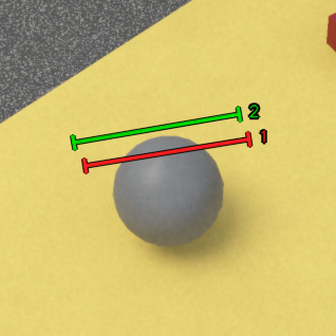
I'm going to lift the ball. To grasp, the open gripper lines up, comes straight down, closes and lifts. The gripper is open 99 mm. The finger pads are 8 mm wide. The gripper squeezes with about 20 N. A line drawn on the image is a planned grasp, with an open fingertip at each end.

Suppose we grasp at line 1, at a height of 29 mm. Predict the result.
It slips out as the fingers close.
